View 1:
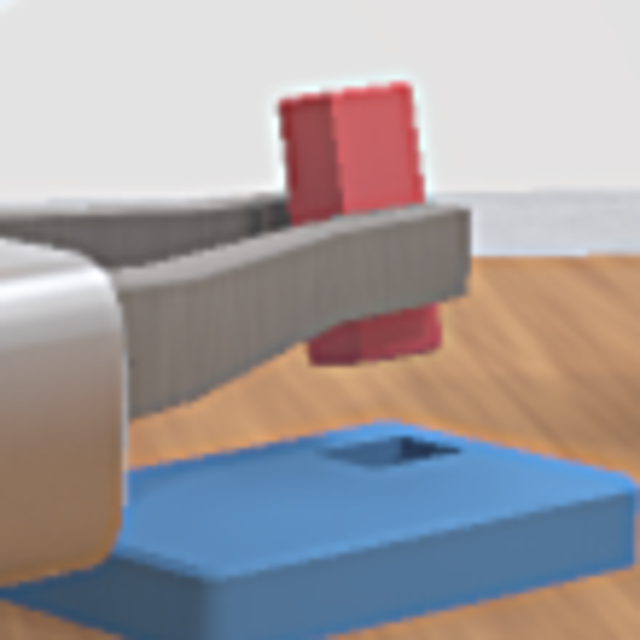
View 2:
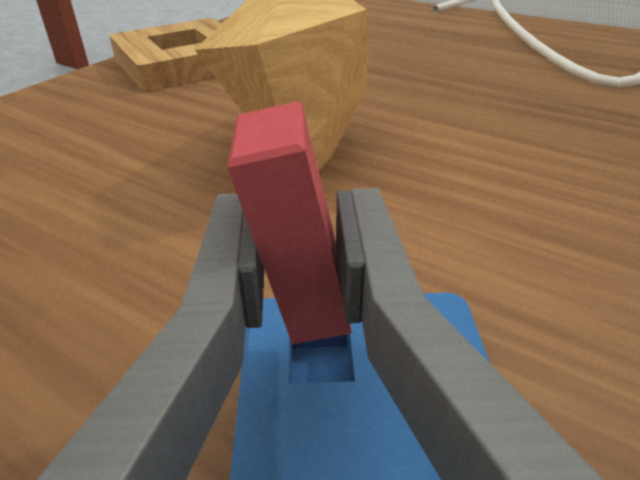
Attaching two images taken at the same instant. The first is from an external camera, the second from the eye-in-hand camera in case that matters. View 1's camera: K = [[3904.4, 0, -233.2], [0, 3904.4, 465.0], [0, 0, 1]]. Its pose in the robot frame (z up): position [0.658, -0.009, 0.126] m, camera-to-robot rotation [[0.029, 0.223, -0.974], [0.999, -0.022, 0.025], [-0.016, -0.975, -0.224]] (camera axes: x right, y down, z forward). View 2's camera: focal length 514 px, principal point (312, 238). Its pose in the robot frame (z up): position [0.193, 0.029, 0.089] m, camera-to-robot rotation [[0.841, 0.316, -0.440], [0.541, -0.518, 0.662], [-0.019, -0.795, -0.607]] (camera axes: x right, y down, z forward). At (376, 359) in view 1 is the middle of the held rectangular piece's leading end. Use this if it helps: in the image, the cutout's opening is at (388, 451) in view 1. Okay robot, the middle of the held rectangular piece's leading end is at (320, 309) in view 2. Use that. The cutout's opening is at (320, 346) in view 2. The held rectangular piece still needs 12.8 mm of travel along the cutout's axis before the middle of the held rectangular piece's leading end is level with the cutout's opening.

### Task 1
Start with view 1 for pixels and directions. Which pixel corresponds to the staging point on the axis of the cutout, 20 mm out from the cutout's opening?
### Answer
(391, 303)

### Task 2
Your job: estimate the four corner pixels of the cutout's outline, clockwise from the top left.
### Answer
(309, 453), (401, 435), (467, 450), (374, 469)

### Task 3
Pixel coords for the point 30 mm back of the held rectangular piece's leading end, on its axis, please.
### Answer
(348, 132)

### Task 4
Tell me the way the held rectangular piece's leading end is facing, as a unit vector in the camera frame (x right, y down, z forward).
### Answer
[0.13, 0.99, 0.06]

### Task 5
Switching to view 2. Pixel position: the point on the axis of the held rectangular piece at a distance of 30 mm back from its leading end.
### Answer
(276, 163)

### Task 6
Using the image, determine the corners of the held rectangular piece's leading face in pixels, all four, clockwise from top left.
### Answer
(296, 288), (340, 279), (347, 333), (297, 342)

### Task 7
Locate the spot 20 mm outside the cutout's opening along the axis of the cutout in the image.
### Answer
(319, 269)

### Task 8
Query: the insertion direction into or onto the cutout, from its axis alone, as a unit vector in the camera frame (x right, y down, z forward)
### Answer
[0.02, 0.79, 0.61]

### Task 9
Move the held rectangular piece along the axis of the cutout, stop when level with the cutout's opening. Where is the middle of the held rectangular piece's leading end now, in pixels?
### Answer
(320, 356)

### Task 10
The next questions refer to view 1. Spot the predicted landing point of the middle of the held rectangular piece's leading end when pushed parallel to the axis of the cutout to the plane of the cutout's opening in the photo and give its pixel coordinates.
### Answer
(374, 454)

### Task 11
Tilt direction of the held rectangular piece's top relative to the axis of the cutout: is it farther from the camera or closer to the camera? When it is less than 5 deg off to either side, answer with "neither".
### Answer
Farther

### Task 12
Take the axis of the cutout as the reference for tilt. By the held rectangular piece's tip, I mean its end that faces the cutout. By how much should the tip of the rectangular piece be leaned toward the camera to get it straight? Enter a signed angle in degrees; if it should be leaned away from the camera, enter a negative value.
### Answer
-8°

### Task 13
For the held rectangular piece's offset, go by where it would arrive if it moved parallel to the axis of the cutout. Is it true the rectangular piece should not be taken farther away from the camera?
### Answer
No

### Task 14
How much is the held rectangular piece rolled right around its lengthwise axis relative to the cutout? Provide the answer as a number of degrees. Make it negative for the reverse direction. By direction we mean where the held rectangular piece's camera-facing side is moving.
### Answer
1

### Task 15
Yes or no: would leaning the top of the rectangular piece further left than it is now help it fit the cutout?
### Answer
no

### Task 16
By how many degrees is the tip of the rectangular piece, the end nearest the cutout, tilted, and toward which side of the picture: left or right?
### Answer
8° to the right

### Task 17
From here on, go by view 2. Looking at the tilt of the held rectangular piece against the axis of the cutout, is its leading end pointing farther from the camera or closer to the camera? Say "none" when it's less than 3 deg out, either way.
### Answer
none

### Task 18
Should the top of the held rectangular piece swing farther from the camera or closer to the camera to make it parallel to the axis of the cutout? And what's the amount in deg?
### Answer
0 deg
